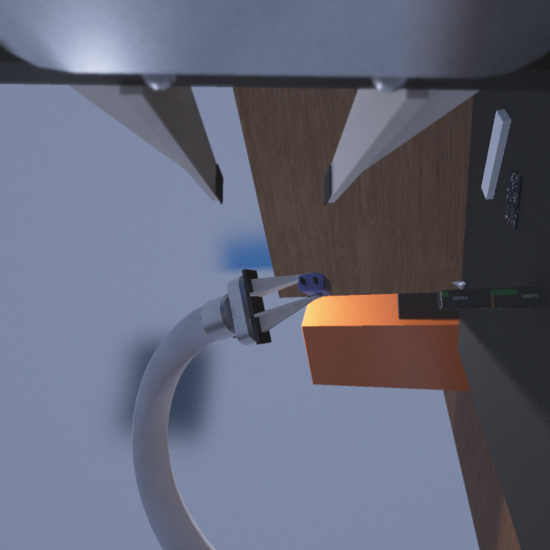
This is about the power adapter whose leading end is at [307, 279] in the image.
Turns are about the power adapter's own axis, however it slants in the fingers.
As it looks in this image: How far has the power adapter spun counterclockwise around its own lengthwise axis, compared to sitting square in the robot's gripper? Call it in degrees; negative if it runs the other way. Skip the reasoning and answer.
-13
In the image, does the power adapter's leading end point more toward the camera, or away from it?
Toward
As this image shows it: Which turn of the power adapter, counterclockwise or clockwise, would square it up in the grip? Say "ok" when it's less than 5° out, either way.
Counterclockwise
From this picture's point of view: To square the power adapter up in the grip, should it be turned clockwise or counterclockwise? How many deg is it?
Counterclockwise, 13°
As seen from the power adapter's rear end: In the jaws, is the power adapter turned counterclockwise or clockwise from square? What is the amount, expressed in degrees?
Counterclockwise, 13°
